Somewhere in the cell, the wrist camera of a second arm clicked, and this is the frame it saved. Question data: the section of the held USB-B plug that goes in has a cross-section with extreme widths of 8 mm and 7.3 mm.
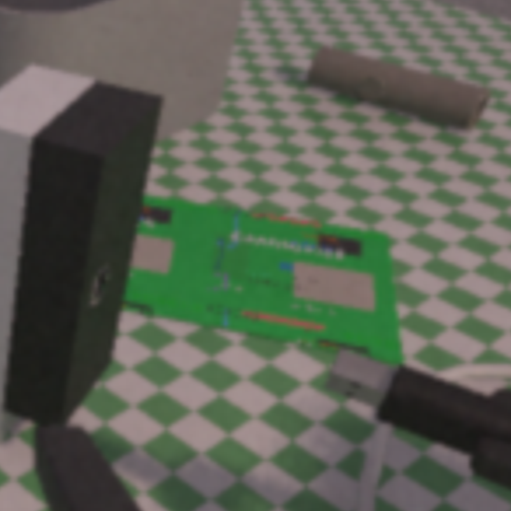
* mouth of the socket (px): (98, 285)
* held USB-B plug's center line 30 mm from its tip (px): (476, 425)
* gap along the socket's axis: 56.7 mm
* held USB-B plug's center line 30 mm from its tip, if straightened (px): (479, 420)
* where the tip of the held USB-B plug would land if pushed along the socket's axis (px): (96, 290)

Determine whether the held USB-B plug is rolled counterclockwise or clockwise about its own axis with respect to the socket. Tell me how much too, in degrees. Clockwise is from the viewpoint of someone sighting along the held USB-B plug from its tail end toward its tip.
Can't tell exactly from this view: probably between 0 deg and 47 deg counterclockwise. I'd look again from closer, or from another side.

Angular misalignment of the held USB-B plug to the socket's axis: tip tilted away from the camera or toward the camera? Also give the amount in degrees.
toward, 2 deg

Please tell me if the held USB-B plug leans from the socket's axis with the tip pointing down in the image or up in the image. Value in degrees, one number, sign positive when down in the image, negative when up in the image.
-2

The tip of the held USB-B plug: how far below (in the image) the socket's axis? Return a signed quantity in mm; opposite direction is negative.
1.2

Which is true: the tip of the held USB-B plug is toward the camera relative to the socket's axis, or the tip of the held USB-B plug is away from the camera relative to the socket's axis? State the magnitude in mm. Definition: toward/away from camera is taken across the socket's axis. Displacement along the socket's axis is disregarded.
Unclear from this view: somewhere between 7.0 mm toward and 8.0 mm away. A closer look or another angle would help.
